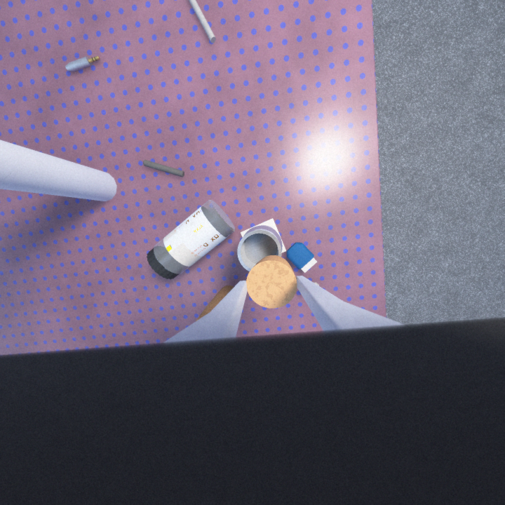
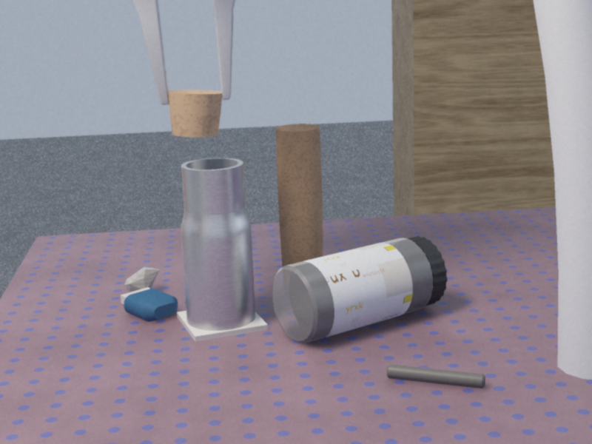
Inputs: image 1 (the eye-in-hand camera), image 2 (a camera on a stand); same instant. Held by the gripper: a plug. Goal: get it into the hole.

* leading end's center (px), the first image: (273, 272)
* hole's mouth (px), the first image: (259, 252)
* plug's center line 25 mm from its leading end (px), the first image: (271, 283)
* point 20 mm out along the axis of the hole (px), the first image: (258, 256)
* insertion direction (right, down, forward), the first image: [0.06, -0.17, 0.98]
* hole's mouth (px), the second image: (212, 164)
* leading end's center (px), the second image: (195, 134)
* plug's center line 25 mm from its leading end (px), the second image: (195, 96)
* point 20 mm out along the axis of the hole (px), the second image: (210, 133)
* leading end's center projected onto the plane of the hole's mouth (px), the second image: (196, 159)
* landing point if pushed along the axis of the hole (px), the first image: (272, 268)

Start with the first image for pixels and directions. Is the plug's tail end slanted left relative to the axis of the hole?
yes

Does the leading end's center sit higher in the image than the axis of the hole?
no

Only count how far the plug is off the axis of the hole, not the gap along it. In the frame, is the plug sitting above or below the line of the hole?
Below

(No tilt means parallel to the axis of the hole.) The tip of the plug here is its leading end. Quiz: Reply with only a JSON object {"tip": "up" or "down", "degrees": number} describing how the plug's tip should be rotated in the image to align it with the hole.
{"tip": "down", "degrees": 4}

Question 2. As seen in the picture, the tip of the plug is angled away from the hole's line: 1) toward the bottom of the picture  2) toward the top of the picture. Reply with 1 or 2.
2

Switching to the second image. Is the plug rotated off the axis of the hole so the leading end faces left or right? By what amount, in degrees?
left, 4°

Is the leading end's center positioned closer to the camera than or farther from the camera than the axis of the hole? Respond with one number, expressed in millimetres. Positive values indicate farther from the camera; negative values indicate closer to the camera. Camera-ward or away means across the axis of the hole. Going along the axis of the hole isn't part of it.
16.2
